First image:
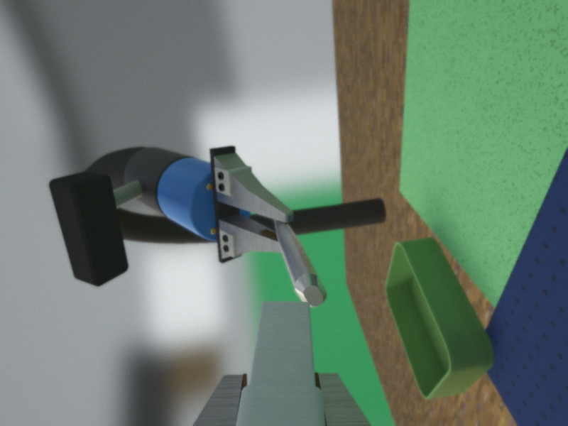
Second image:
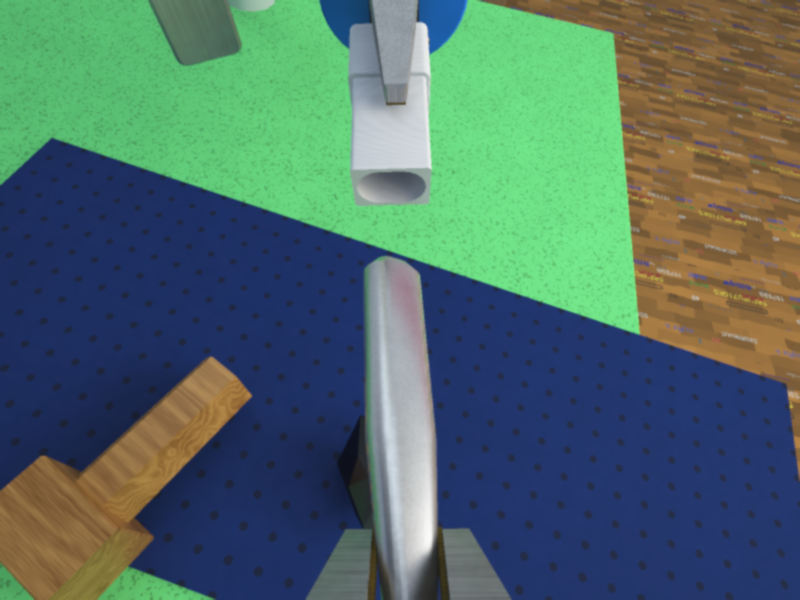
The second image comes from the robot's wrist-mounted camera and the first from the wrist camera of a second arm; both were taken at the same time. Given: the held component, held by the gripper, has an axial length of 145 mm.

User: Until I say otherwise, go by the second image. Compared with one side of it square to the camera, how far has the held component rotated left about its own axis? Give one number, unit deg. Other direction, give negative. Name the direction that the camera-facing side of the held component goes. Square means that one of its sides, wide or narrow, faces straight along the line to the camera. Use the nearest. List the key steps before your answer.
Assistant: Across its leading end, its midline runs from (375, 260) to (406, 269)
Square to the camera, that would run from (374, 266) to (408, 264)
So it's rolled about 28° right
Answer: -28
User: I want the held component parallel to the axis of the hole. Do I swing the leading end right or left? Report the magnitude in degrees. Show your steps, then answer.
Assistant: Leading end at (391, 265)
50 mm back along its center line: (400, 430)
If it were straight, that would be at (393, 440)
The difference has a component of 6.7 px right
At about 4.18 px/mm, that's 6.7 / 4.18 = 1.6 mm
Its rear end leans asin(1.6 / 50) = 2° that way, so its leading end points left
Answer: 2° right
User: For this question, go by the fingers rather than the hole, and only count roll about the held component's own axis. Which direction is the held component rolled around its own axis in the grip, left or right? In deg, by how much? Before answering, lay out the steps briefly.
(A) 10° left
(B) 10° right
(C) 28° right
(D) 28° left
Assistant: Across its leading end, its midline runs from (375, 260) to (406, 269)
Square in the fingers, that would run from (374, 266) to (408, 264)
So it's rolled about 28° right
Answer: C
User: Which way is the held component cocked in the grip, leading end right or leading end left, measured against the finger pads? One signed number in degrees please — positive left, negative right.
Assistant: 3
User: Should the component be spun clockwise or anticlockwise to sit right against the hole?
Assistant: anticlockwise
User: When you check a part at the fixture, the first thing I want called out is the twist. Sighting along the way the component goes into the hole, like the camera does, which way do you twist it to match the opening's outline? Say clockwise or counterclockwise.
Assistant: counterclockwise
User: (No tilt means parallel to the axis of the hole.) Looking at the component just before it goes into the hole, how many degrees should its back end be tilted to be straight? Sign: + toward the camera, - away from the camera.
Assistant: -11°
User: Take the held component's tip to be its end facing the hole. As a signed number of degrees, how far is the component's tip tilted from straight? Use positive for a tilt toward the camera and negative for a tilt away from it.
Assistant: -11°
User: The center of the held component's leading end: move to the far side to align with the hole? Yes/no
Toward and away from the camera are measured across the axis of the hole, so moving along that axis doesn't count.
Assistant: No
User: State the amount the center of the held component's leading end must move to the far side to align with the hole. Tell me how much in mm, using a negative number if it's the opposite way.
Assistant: -10.7
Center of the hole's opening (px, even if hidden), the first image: (285, 328)
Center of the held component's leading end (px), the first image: (313, 295)
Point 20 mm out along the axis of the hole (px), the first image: (286, 296)
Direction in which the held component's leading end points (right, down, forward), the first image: [0.16, 0.30, -0.94]
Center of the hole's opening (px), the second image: (391, 187)
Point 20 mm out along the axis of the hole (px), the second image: (392, 246)
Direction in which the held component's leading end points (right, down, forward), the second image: [-0.05, -0.81, 0.59]
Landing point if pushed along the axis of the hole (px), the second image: (390, 210)
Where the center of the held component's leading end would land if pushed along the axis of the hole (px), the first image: (316, 327)
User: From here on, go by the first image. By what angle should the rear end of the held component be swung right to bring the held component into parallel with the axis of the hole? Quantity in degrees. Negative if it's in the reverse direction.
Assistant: 11
